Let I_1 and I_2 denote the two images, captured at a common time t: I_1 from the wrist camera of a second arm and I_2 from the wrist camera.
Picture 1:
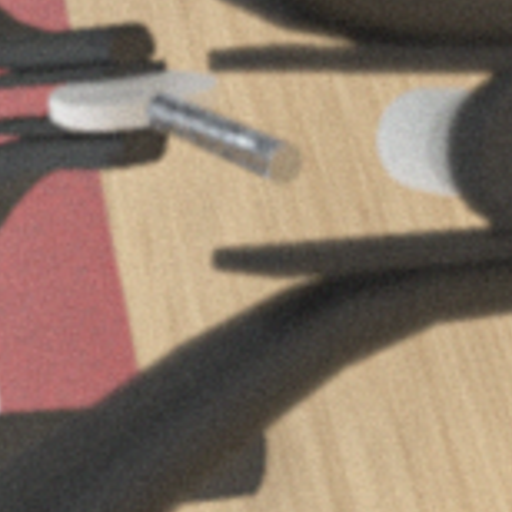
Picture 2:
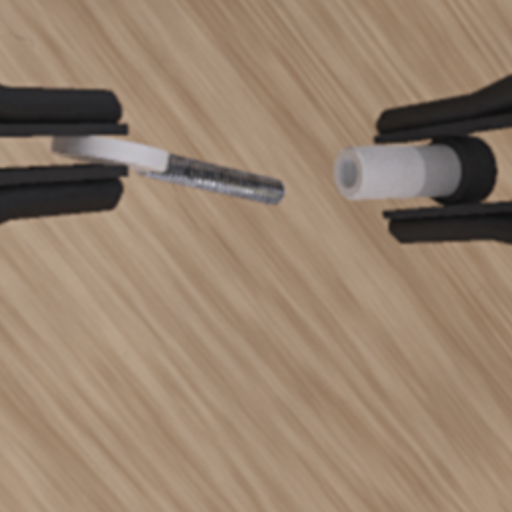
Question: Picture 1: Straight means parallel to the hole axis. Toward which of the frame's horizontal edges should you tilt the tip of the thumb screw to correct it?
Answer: Toward the top edge
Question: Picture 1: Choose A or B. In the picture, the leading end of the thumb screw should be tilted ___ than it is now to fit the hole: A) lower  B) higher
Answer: B
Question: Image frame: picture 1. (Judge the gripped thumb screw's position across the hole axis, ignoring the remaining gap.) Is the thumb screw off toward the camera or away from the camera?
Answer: toward the camera
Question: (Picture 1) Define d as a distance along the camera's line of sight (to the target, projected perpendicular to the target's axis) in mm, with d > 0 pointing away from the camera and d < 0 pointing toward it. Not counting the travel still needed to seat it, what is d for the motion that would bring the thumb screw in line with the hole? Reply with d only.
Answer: 6.0
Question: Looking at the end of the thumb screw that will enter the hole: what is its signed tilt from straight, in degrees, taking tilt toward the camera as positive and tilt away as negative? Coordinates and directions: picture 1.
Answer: -16°
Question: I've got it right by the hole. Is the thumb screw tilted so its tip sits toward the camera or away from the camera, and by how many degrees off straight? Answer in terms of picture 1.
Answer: Tip away from the camera, 16°
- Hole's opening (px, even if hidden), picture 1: (423, 138)
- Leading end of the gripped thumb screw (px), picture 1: (285, 164)
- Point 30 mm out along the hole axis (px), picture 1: (311, 125)
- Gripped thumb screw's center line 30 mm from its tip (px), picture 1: (135, 98)
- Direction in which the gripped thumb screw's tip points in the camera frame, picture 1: [0.66, 0.21, -0.72]
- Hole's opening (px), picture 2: (347, 173)
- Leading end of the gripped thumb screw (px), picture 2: (276, 192)
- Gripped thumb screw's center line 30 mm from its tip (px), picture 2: (106, 153)
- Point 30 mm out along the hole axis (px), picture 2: (173, 178)
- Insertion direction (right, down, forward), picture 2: [0.96, -0.01, 0.29]
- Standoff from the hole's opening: 16.9 mm
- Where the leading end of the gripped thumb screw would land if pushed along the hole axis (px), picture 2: (375, 189)
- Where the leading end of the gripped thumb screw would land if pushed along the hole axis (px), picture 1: (347, 176)
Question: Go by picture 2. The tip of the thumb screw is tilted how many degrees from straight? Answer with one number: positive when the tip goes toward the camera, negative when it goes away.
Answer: -14°
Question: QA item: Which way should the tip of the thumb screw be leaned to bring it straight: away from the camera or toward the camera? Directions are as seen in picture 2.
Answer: The tip should be leaned 14° toward the camera.
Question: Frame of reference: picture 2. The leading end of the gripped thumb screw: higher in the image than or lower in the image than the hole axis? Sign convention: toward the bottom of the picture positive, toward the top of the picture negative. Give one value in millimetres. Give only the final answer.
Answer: +2.6
